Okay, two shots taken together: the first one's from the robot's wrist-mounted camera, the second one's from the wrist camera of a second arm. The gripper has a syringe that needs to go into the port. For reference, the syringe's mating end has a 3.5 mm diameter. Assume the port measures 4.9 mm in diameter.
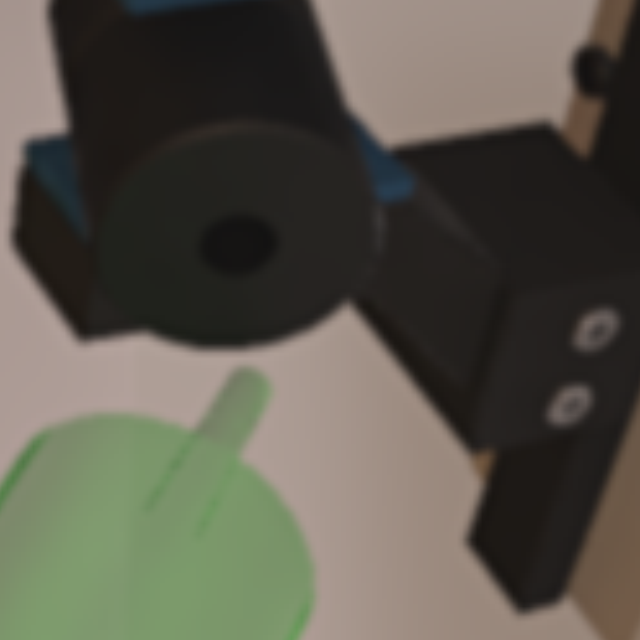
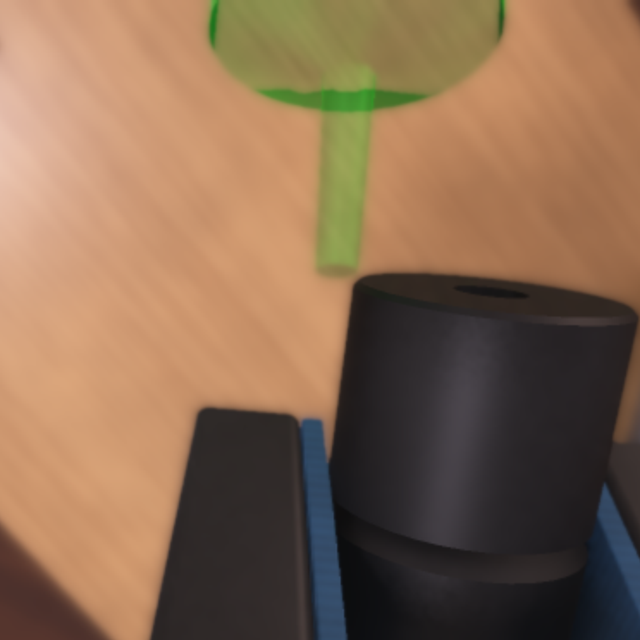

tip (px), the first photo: (251,384)
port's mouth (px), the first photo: (238,245)
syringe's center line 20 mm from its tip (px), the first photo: (139,579)
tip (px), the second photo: (336,272)
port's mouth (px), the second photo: (491,291)
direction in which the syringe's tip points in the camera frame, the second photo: [-0.10, 0.97, -0.20]
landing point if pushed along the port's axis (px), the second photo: (334,284)
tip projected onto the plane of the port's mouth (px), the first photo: (249,375)
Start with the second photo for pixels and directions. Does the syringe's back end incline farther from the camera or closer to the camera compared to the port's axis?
farther
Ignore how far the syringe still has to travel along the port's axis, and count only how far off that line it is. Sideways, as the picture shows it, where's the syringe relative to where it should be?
Too far left
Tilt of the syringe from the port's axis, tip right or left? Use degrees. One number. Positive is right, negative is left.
5
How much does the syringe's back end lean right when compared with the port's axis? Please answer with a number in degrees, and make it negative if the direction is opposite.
-5
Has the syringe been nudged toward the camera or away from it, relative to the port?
Toward it
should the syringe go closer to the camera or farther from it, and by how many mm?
farther from the camera, 4.7 mm
